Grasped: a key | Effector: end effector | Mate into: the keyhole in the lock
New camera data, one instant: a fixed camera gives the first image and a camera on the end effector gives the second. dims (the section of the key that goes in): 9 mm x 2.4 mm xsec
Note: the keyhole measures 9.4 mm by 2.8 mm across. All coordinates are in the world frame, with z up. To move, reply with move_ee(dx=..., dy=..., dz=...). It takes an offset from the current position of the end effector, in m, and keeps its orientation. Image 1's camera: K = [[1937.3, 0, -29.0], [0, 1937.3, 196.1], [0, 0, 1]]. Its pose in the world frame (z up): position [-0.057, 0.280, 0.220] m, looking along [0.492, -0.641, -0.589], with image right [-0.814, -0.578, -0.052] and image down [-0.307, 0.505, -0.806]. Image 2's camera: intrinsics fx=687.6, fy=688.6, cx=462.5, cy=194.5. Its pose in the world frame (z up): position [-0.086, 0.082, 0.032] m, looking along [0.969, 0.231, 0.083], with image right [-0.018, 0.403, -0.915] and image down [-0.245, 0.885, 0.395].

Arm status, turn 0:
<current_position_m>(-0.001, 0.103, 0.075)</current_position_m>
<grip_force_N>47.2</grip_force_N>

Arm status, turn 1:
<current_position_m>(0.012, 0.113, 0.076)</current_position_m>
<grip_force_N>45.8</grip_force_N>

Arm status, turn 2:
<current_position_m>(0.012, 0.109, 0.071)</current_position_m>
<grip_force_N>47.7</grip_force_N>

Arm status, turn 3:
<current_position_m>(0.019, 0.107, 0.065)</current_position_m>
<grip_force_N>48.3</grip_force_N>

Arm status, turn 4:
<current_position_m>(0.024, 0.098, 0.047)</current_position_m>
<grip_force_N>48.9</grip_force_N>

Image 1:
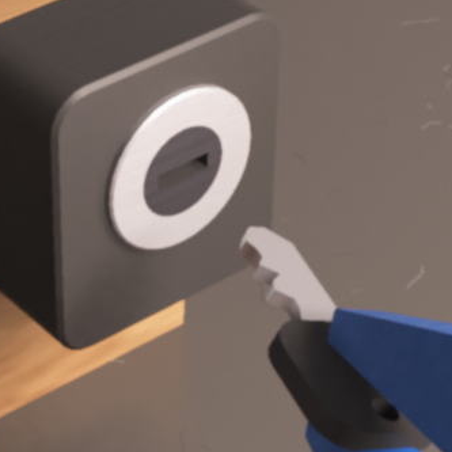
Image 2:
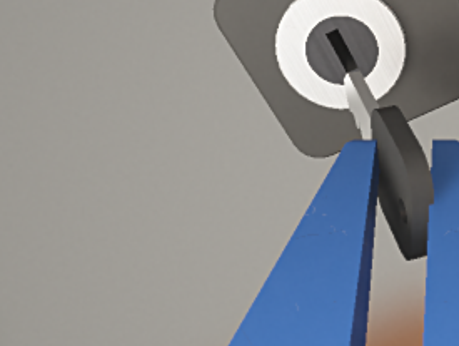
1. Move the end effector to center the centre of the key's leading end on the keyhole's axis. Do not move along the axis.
move_ee(dx=0.000, dy=-0.001, dz=0.001)
